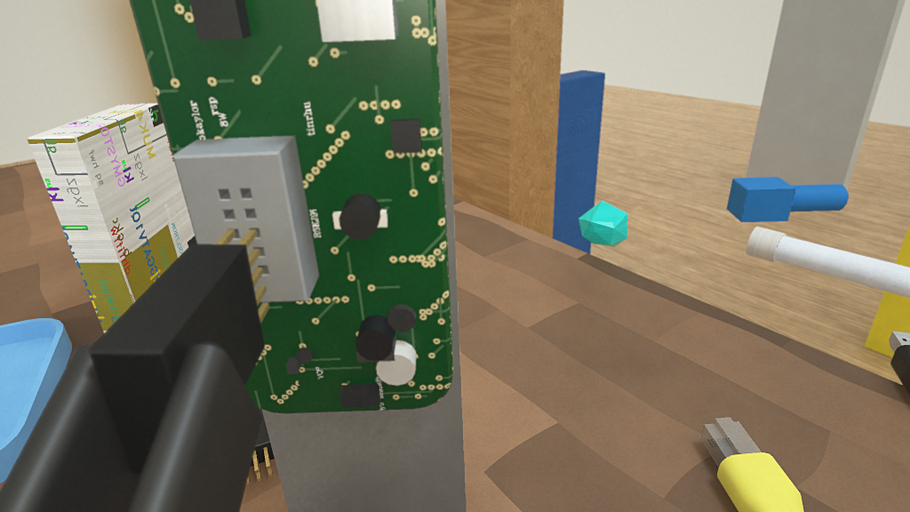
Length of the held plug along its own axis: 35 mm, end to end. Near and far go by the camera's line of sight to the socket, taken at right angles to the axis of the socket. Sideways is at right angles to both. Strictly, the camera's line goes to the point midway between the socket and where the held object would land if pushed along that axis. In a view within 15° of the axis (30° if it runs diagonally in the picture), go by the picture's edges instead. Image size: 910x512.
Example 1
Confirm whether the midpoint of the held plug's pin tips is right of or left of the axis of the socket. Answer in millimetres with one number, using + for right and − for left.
4.1
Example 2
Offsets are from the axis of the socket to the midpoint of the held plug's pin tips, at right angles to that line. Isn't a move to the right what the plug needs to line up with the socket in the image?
No
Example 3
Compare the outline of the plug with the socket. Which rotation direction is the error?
Clockwise
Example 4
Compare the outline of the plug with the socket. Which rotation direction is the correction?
Counterclockwise
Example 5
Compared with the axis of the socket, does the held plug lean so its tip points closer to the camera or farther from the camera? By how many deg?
closer, 1°
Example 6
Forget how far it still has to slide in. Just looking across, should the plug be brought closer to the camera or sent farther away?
closer
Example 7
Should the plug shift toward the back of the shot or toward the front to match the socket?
Toward the front
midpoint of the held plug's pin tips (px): (249, 270)
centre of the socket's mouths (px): (244, 234)
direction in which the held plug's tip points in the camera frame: [0.00, -0.46, 0.89]
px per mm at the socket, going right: 6.4
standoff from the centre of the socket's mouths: 1.4 mm
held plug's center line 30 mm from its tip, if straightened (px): (168, 389)
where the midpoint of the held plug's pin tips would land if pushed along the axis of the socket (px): (252, 266)
